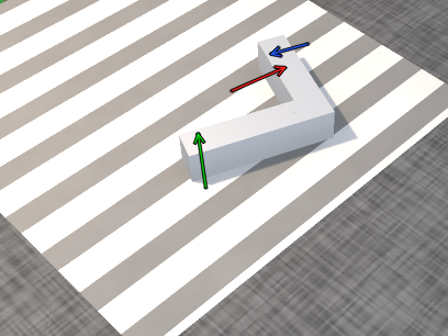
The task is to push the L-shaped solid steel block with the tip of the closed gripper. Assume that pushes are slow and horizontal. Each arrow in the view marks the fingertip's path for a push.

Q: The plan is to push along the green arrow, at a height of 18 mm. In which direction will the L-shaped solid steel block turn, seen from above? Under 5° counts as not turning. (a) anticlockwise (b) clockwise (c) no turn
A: b
